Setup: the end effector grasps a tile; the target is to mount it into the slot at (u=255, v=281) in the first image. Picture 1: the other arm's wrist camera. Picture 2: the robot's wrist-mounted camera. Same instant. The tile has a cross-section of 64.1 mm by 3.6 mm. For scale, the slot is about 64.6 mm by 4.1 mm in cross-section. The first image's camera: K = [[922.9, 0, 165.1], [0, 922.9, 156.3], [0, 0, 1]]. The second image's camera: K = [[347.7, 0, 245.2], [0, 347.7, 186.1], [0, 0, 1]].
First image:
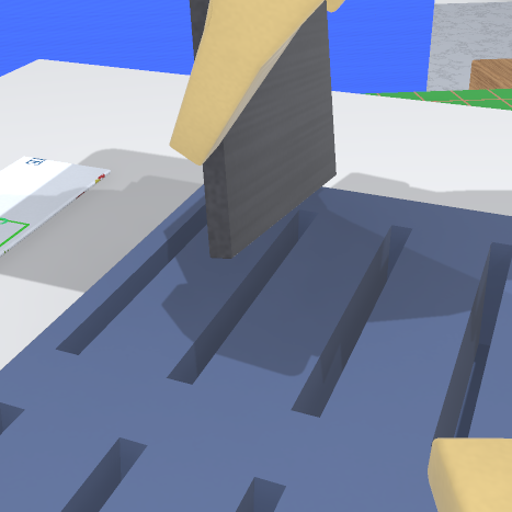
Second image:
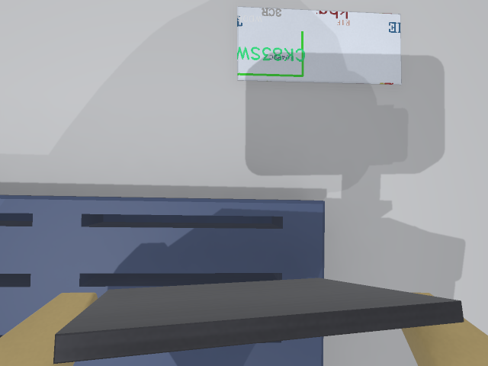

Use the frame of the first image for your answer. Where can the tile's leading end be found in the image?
(283,210)
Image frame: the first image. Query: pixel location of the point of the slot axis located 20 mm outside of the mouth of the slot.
(257,174)
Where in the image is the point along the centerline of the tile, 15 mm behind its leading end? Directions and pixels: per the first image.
(278,127)
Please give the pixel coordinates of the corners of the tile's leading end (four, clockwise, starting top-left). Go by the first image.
(210,258), (320,175), (336,175), (232,259)
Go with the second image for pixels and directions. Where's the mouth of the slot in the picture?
(183,279)
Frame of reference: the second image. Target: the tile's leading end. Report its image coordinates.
(222,289)
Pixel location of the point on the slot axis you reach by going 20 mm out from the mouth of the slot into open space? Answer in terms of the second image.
(177,297)
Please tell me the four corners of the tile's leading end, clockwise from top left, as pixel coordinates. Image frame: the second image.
(108,289), (319,277), (319,289), (108,302)
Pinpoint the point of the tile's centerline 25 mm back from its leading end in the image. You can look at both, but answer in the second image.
(242,300)
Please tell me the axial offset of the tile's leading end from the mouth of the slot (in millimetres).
9
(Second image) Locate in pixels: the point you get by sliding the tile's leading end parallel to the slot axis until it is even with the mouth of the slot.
(221,282)
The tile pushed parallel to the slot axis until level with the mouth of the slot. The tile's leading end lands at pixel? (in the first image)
(282,253)
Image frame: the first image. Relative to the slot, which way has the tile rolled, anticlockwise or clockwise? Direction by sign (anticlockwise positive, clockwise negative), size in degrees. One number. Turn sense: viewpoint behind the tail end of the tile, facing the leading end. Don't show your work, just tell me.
1
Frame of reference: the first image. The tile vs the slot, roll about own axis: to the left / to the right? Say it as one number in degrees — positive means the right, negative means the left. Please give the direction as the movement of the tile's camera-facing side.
1
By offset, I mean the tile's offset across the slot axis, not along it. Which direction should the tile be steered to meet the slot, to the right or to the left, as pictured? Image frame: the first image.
It should be steered to the left.
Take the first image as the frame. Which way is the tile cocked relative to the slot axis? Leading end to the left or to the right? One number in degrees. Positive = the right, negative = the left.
6
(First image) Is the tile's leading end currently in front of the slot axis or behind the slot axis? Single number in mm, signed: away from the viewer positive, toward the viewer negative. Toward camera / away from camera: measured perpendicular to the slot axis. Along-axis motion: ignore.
11
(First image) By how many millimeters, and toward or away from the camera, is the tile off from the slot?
11 mm away from the camera.
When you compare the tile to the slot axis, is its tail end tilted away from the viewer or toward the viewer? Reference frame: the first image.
Away
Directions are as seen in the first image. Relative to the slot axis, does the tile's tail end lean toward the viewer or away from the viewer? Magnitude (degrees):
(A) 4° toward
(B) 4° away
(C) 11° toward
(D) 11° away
D
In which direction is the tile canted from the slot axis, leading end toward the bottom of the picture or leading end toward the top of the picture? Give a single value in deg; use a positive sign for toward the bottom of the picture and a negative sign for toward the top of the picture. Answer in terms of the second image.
9
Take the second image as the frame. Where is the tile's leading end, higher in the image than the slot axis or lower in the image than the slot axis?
Lower
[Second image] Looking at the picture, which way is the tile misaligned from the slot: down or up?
Down
